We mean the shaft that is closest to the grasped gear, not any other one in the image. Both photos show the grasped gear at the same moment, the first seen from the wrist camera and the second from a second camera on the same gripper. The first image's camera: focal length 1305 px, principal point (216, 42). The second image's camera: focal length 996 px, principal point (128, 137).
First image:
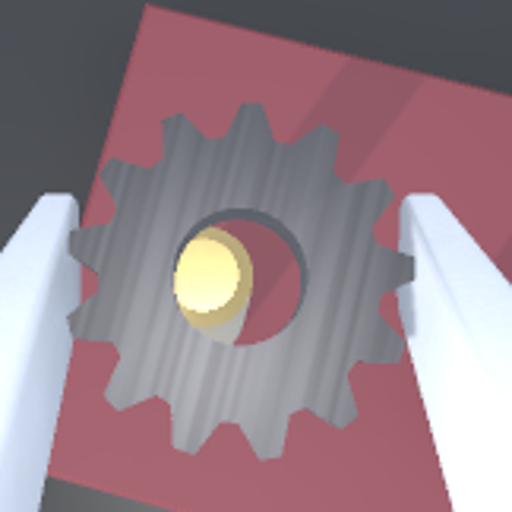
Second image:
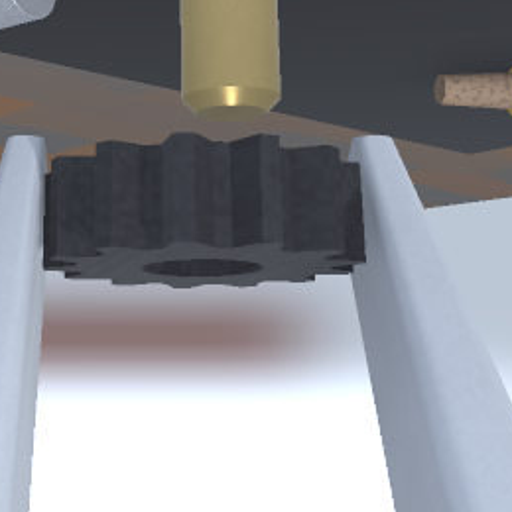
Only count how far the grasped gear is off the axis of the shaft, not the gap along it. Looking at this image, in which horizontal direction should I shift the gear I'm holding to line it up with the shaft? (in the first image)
To the left.
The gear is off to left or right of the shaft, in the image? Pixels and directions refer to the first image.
Right
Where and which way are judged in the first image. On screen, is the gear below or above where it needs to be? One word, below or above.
below
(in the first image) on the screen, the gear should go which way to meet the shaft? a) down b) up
b
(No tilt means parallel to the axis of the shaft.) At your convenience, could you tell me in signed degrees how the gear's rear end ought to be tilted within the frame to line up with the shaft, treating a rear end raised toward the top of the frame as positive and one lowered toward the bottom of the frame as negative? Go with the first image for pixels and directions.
+3°
